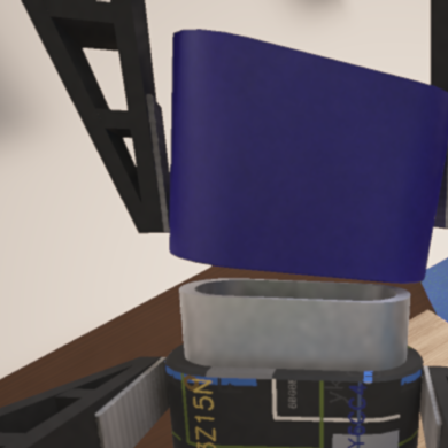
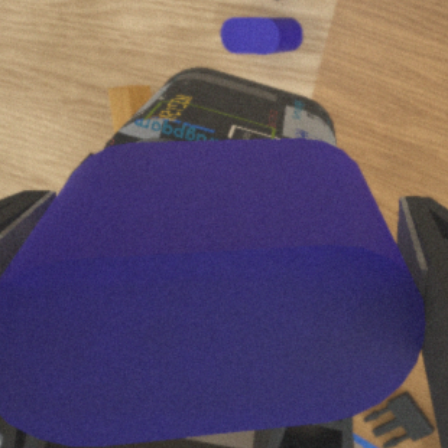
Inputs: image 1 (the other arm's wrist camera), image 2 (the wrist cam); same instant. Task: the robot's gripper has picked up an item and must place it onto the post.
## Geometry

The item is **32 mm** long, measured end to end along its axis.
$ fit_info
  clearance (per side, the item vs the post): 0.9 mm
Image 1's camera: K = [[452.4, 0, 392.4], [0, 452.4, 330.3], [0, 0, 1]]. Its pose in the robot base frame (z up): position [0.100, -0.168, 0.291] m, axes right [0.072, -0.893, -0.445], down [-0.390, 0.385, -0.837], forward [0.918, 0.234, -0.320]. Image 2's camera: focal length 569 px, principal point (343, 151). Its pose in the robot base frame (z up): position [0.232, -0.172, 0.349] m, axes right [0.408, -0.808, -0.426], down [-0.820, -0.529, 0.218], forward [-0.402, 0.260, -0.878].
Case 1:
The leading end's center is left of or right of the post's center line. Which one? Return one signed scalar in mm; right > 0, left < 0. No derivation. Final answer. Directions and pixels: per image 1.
1.4

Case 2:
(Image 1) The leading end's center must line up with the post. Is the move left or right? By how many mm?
left, 1.4 mm

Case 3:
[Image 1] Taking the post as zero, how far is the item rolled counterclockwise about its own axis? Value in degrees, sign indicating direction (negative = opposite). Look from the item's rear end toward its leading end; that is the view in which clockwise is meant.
16

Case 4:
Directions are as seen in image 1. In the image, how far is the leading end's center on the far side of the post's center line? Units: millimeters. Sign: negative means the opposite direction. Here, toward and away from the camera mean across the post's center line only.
5.4

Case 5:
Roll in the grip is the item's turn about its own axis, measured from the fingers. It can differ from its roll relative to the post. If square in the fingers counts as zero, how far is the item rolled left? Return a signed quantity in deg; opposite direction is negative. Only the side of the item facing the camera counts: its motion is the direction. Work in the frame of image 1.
0
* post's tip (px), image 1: (298, 289)
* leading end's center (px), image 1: (306, 264)
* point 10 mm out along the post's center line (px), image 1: (298, 231)
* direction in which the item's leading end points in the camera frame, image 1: [-0.15, 0.95, 0.27]
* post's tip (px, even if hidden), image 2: (214, 229)
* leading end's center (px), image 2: (222, 210)
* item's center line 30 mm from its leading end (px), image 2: (213, 339)
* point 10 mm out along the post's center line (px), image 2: (204, 260)
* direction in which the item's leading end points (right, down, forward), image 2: [-0.16, -0.36, 0.92]
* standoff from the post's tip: 3.7 mm
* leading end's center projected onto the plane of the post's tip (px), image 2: (225, 200)
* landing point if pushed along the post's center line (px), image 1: (306, 284)
